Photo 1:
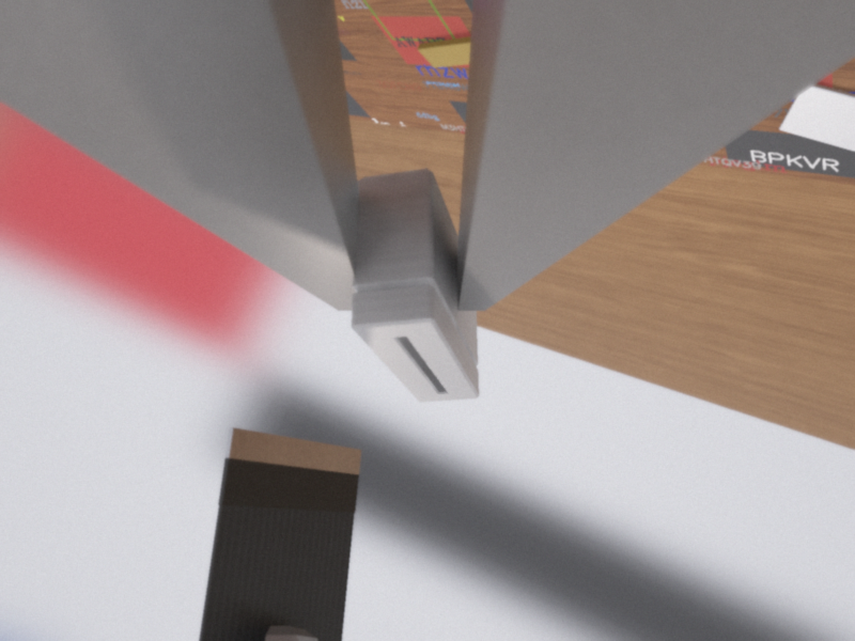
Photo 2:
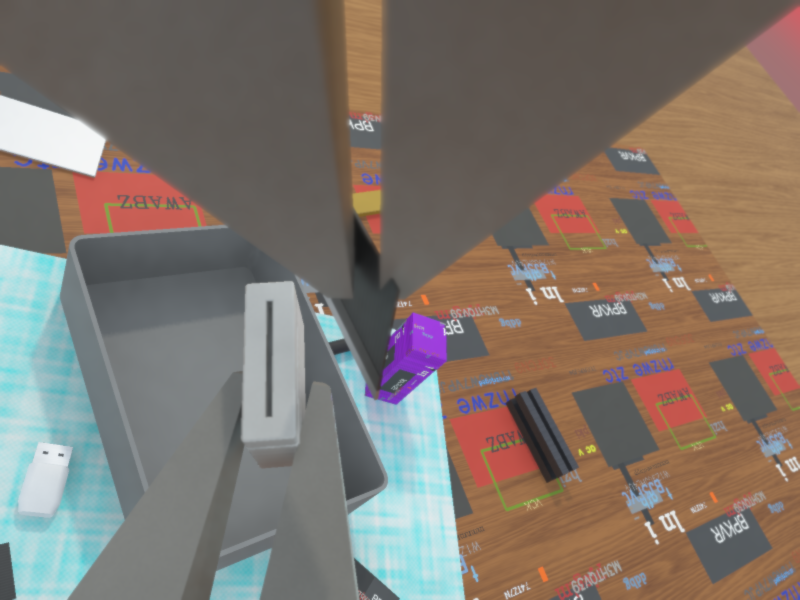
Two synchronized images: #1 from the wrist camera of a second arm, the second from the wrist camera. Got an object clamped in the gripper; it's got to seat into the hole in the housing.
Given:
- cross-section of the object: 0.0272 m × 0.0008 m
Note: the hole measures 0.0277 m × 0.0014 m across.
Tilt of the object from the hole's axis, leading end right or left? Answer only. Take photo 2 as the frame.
left

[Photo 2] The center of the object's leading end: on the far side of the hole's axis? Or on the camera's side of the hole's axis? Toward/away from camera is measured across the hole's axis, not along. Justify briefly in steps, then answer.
Photo 2: leading end at (348, 343), hole at (268, 355)
Photo 1: leading end at (302, 439), hole at (424, 368)
Let g be the gap along the axis, d the offset away from photo 2's camera, and s the offset to the right in photo 2
s ≈ 16.9 mm
In photo 2 it looks -3.6 mm out along the axis: 0.42 g + 0.9 d - 0.12 s = -3.6
In photo 1 it looks 10.5 mm out along the axis: 0.95 g + 0.28 d + 0.13 s = 10.5
Solving: g = 10.7 mm, d = -6.8 mm
Final answer: camera's side

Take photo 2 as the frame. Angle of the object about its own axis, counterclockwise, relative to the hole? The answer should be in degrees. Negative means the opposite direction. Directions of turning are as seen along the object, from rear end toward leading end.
20

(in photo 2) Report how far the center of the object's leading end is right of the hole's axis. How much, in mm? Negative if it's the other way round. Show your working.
Leading end at (348, 343), hole at (268, 355)
Gap along the axis ≈ 10.8 mm
Pushed straight in, it lands at (351, 364)
Its miss has a component of 77.8 px right
Scale that way ≈ 4.61 px/mm
Offset = 77.8 / 4.61 = 16.9 mm
Final answer: 16.9

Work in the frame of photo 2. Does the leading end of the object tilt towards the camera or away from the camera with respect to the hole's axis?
towards

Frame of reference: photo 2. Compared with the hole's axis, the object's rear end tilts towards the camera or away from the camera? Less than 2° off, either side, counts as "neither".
away

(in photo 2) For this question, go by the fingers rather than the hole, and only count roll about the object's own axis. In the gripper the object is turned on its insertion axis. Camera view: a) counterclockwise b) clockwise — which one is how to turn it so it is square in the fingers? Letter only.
b

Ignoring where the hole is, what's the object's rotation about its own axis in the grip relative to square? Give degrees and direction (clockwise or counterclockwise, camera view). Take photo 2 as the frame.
26° counterclockwise
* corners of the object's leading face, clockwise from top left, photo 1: (231, 427), (235, 427), (360, 449), (356, 449)
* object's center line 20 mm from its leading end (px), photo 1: (285, 582)
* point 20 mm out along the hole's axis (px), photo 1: (424, 502)
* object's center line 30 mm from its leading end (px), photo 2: (358, 252)
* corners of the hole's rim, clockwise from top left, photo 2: (266, 300), (272, 300), (271, 416), (265, 416)
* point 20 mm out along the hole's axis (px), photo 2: (253, 314)
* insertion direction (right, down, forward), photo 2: [-0.03, 0.47, 0.88]
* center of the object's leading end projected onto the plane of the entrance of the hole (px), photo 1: (306, 370)
